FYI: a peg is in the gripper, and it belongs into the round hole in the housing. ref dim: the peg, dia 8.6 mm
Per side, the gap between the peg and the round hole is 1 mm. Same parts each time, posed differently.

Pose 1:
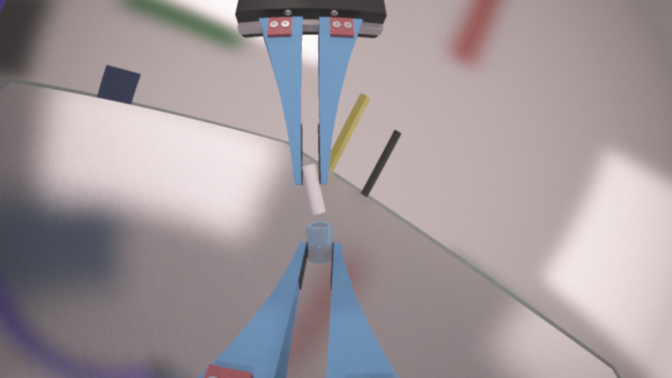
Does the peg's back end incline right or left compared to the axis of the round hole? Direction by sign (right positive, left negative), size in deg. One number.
-11
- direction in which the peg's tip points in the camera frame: [0.20, 0.97, 0.13]

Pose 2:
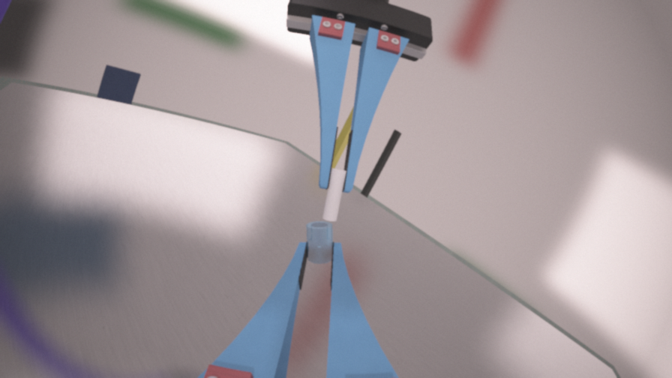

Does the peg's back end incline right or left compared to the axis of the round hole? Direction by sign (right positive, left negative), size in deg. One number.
+11
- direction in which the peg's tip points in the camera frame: [-0.19, 0.97, 0.14]

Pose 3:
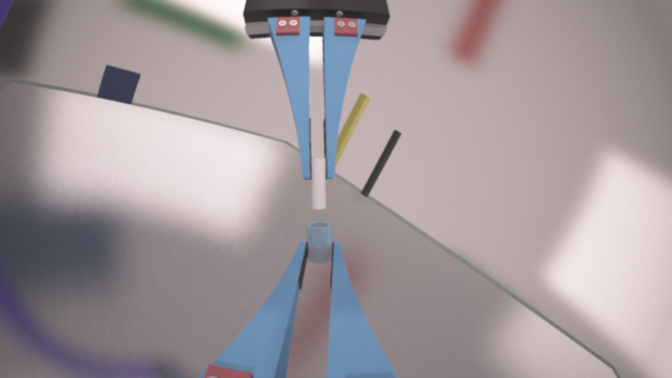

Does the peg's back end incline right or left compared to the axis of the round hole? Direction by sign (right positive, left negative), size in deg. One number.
0
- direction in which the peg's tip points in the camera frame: [0.00, 0.99, 0.17]

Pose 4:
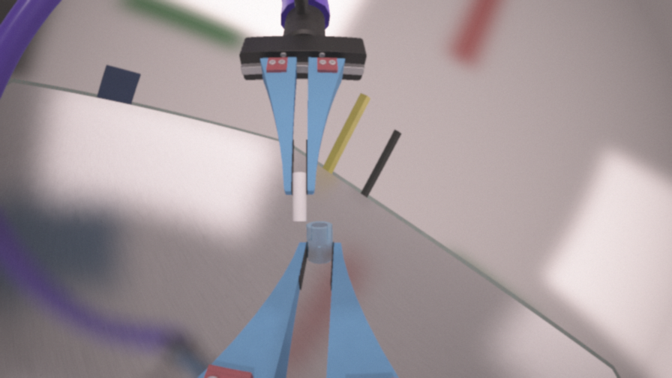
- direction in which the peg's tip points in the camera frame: [0.02, 0.99, -0.12]
